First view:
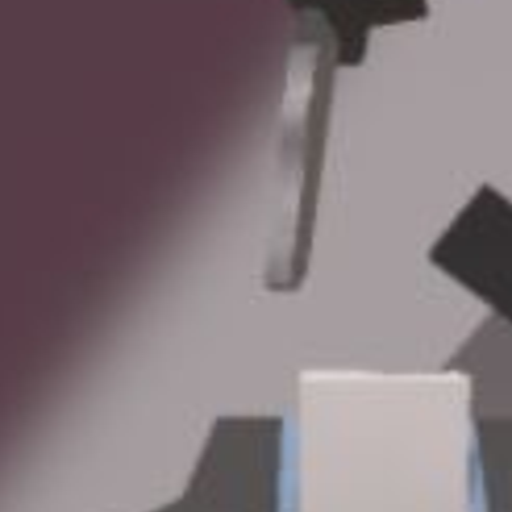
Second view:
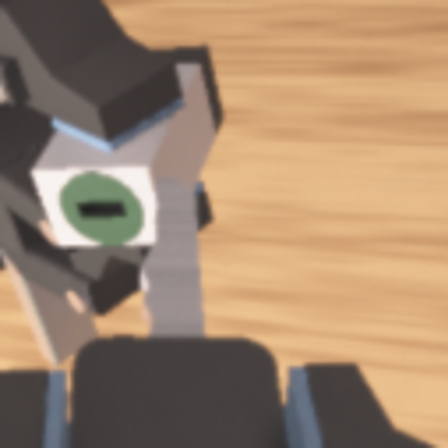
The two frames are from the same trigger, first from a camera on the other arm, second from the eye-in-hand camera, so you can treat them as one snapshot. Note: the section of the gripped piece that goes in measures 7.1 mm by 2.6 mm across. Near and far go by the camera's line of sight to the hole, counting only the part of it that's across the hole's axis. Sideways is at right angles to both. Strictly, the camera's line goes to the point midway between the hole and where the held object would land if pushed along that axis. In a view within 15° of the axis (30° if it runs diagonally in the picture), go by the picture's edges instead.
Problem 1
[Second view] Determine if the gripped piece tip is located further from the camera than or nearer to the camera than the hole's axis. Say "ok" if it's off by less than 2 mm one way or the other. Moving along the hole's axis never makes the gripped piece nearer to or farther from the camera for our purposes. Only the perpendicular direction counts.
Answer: Nearer
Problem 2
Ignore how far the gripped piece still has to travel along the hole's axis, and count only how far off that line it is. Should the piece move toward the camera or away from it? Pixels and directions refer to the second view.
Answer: away
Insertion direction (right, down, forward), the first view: [-0.01, 1.00, 0.04]
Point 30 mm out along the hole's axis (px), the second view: (28, 351)
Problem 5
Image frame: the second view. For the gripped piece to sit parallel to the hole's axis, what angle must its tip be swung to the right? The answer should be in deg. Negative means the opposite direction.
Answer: 17
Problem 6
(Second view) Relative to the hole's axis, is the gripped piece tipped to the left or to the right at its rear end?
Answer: Right
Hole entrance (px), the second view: (101, 209)
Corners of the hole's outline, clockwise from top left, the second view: (75, 201), (123, 200), (128, 217), (80, 218)
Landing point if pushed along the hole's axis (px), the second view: (181, 152)
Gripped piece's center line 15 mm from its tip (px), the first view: (301, 144)
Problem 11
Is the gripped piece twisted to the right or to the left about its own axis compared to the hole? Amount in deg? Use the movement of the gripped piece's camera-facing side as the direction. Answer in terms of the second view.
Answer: 17° right
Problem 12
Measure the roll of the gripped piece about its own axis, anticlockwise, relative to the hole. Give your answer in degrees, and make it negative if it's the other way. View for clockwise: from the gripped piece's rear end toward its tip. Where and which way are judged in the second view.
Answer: -17
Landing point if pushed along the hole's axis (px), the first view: (280, 369)
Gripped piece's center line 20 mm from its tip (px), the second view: (171, 294)
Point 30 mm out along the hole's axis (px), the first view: (382, 17)
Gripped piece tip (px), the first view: (280, 287)
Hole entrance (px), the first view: (380, 372)
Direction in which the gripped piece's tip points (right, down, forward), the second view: [-0.09, -0.74, 0.67]
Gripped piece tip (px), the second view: (165, 185)
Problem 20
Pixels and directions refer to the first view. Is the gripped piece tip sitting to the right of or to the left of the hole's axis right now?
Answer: Left
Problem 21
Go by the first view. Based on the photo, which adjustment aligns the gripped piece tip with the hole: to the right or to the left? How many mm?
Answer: 9 mm right
